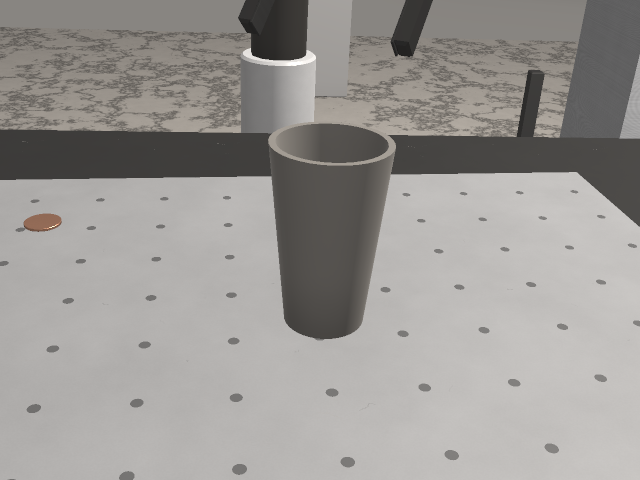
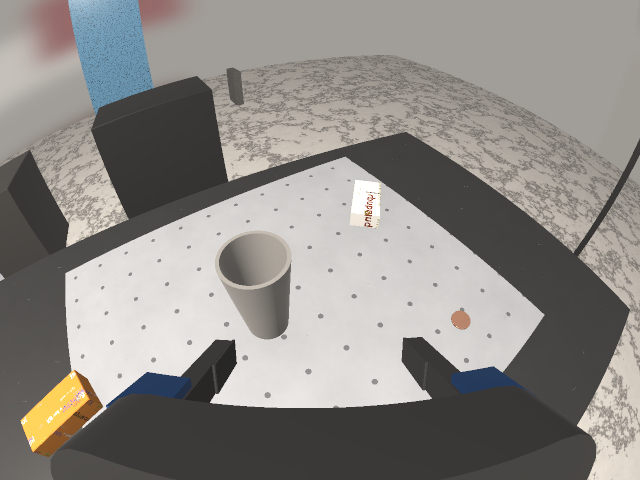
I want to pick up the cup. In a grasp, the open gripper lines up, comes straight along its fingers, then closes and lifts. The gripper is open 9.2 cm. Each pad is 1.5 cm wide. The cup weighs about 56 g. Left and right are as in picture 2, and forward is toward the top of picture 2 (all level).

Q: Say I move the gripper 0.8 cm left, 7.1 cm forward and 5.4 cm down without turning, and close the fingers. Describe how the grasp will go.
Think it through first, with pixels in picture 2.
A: Open fingertips: [252, 299] and [364, 298]
Their height above the table: 7.6 cm
Way in: a finger hits the cup at [247, 295].
Answer: A finger hits the cup on the way in.
